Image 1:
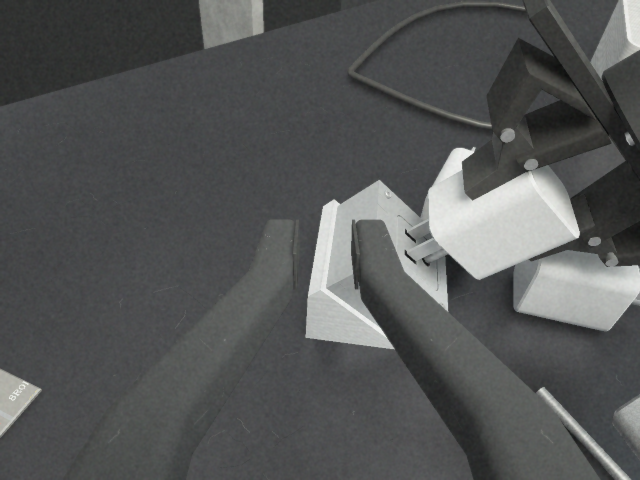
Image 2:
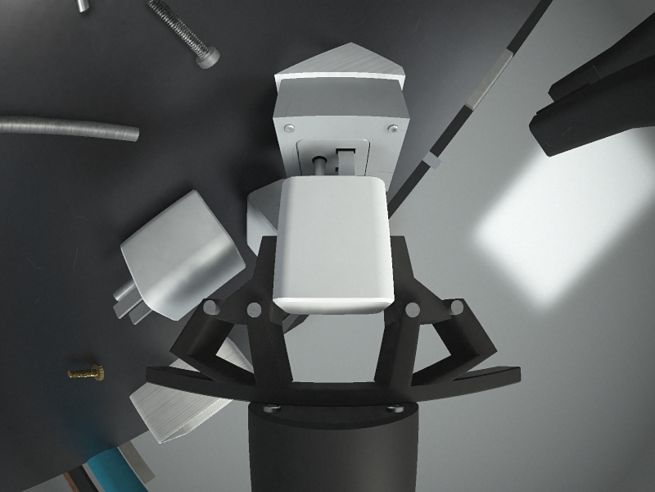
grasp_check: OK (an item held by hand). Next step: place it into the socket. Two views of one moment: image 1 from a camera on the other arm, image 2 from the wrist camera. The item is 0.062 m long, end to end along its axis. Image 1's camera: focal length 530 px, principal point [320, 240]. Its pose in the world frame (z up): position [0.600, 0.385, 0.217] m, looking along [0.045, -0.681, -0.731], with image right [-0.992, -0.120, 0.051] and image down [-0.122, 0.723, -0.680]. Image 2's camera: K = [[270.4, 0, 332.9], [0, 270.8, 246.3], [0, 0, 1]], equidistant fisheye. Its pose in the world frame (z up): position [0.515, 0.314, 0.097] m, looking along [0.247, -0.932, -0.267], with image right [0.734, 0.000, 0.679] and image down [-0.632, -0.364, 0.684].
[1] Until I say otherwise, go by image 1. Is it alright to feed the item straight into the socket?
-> Yes. It's lined up and straight, so slide it straight in.
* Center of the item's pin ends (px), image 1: [417, 251]
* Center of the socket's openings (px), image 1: [417, 252]
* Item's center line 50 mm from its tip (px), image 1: [521, 200]
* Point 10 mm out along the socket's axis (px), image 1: [436, 243]
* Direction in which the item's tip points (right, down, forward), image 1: [-0.71, 0.42, 0.57]
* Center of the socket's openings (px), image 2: [333, 160]
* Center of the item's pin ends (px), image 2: [333, 161]
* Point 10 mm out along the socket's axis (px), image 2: [333, 179]
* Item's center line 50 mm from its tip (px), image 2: [333, 274]
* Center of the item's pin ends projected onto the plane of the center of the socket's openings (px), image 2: [333, 160]
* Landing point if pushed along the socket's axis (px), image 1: [417, 252]

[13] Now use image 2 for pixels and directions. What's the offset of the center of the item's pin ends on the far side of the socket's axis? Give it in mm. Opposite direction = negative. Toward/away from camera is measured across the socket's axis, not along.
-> 0
